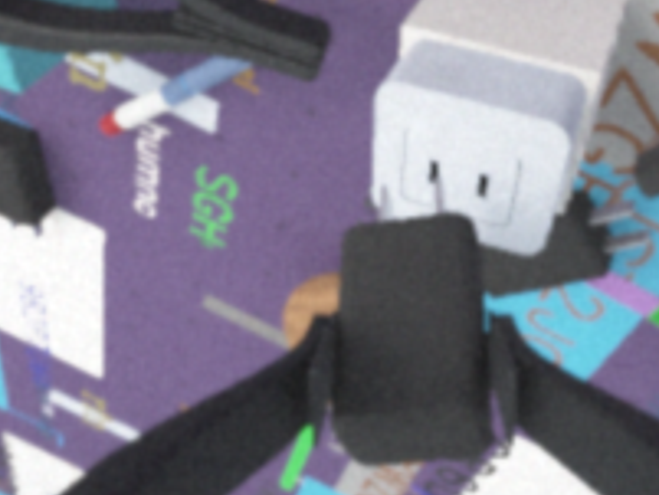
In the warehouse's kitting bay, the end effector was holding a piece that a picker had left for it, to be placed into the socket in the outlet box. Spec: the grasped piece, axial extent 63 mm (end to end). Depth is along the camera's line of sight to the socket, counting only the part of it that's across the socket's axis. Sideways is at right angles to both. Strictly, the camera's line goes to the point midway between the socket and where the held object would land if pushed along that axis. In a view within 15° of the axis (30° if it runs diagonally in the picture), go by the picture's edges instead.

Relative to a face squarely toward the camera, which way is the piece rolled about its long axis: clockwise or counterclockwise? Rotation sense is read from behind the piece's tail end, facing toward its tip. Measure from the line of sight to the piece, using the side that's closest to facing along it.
Counterclockwise
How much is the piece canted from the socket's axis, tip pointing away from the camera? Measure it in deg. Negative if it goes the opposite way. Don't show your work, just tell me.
-0.8
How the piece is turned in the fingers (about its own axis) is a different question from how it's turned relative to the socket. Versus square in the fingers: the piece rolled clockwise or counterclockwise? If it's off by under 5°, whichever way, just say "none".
Counterclockwise
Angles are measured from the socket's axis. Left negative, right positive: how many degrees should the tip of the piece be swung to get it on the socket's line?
21.1°
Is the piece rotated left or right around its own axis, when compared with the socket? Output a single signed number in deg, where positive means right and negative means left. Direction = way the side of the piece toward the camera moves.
-14.6
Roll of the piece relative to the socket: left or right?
Left
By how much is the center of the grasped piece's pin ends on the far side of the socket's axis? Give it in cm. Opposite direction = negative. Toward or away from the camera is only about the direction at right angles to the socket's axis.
-0.38
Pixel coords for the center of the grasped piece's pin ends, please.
[413, 188]
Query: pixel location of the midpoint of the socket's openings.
[458, 179]
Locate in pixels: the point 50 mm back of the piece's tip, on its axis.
[413, 380]
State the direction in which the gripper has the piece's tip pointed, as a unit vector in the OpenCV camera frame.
[0.00, -0.79, 0.61]
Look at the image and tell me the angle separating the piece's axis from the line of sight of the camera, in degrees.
47.7°
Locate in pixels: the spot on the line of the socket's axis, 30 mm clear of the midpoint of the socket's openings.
[417, 260]
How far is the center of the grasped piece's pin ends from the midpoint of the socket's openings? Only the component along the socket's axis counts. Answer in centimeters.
1.43 cm
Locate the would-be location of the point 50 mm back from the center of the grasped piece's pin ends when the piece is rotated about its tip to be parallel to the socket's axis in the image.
[324, 348]
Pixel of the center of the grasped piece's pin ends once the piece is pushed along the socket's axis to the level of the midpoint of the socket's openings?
[433, 152]
